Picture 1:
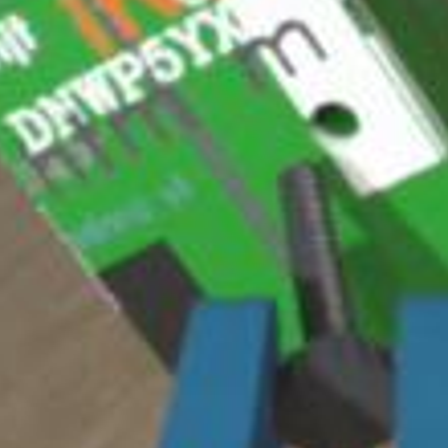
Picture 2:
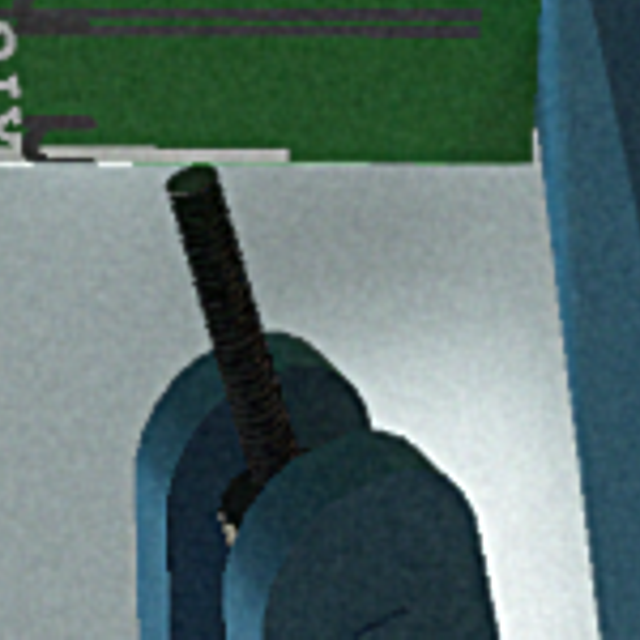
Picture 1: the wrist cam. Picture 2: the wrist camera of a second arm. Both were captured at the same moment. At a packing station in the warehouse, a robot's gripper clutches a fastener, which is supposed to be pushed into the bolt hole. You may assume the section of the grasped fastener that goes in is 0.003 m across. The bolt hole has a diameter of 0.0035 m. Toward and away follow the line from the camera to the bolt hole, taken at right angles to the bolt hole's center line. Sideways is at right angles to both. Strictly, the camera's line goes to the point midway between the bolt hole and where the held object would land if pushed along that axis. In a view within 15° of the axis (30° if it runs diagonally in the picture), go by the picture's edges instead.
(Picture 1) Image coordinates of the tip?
(300, 177)
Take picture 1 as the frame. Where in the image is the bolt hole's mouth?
(334, 124)
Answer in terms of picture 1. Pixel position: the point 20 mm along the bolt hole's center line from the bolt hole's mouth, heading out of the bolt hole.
(266, 297)
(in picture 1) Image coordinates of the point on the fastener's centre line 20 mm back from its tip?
(340, 401)
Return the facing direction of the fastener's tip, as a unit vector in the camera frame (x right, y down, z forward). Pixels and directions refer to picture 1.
[-0.15, -0.61, 0.78]
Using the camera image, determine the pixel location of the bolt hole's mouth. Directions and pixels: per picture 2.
(185, 101)
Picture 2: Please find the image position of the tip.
(190, 177)
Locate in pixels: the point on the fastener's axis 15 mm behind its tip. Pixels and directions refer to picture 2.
(264, 430)
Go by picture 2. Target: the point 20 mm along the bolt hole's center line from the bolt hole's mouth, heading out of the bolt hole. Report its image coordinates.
(193, 408)
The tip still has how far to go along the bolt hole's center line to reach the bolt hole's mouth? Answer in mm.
5.7 mm
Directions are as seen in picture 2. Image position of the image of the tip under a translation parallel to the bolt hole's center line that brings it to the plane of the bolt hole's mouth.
(188, 85)
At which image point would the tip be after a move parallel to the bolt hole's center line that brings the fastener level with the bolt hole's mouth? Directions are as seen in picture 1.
(318, 133)
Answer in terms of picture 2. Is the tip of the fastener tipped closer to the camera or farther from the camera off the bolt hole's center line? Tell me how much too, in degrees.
farther, 12 degrees
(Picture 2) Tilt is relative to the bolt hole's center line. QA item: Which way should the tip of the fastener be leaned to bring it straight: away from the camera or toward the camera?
The tip should be leaned 12° toward the camera.
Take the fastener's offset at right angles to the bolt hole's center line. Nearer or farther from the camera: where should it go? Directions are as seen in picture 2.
nearer
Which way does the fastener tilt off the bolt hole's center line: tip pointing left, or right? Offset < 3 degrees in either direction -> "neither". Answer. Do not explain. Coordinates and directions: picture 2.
left
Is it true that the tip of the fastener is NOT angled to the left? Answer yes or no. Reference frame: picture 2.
no
